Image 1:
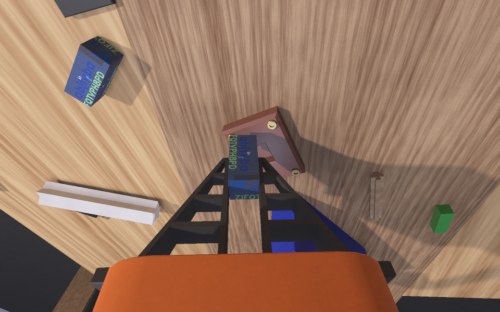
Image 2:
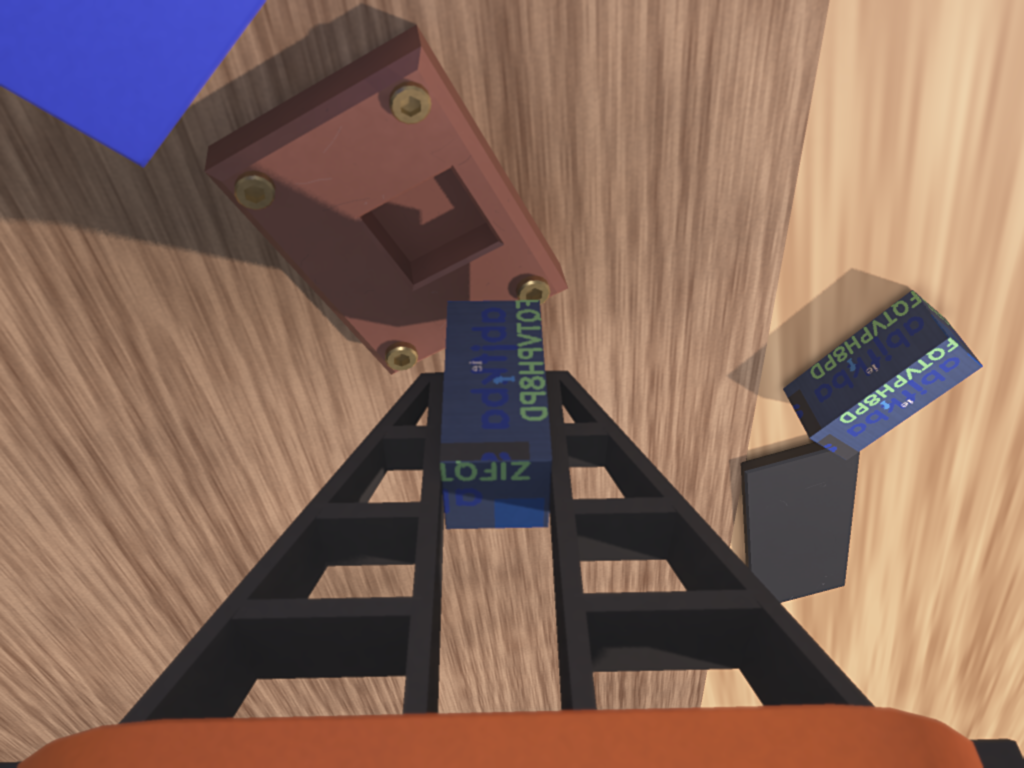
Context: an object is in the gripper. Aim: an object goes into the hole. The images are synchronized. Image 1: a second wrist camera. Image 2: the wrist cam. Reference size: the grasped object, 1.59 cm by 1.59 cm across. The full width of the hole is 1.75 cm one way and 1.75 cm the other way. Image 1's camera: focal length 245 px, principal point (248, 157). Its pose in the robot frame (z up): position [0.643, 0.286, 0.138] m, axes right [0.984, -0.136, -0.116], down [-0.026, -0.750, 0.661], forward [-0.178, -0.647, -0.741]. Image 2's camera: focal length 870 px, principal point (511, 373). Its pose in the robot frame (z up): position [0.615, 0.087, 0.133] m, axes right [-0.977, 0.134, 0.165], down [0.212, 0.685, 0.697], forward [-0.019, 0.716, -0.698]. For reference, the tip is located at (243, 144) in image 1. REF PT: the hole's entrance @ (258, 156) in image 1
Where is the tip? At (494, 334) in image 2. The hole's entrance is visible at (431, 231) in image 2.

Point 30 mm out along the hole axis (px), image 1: (254, 188)
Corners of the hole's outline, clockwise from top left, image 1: (241, 150), (264, 143), (274, 161), (252, 167)
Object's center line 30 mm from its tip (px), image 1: (243, 180)
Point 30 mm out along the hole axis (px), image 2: (451, 350)
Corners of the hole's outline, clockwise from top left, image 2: (359, 219), (450, 169), (499, 243), (413, 287)
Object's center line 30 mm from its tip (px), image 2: (496, 462)
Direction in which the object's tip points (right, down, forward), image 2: [-0.02, -0.69, 0.73]
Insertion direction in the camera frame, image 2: [-0.16, -0.70, 0.70]
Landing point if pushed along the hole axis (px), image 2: (486, 301)
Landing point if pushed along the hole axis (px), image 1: (245, 135)
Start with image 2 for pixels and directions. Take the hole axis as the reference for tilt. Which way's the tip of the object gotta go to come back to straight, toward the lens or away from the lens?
Toward
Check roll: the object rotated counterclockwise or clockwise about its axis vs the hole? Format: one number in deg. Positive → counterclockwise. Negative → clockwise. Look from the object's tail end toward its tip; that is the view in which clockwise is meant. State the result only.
-27
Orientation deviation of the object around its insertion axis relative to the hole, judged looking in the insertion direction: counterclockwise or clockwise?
clockwise
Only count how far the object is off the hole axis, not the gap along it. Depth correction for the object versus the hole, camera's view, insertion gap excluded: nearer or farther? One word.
nearer
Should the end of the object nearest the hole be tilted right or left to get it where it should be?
left
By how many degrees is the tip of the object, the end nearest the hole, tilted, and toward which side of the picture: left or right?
8° to the right
